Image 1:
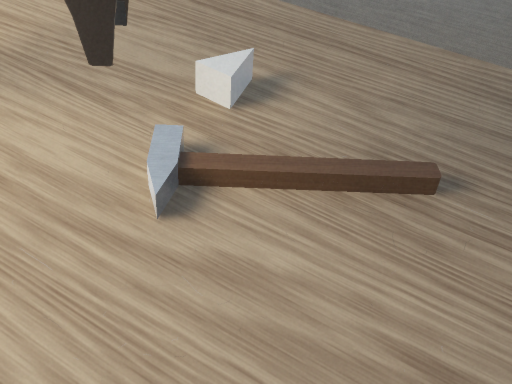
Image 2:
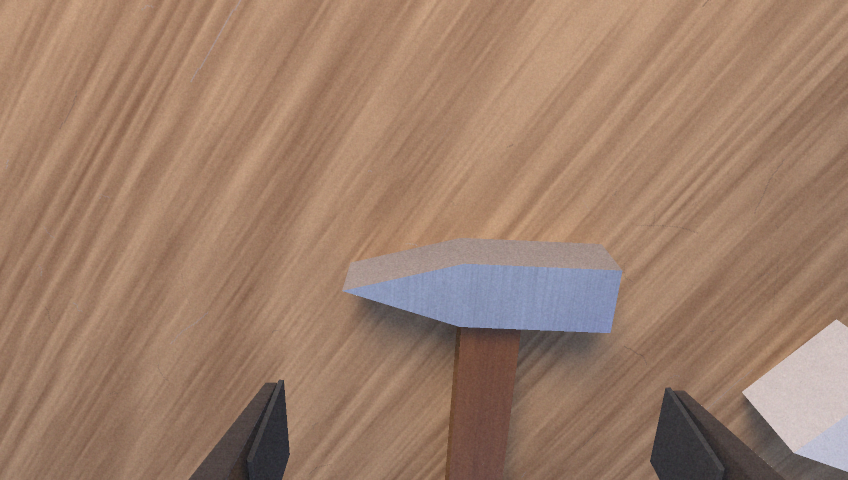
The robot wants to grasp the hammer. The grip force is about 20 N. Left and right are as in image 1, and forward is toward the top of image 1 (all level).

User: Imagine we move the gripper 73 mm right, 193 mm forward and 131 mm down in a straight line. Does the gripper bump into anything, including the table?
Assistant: Yes.
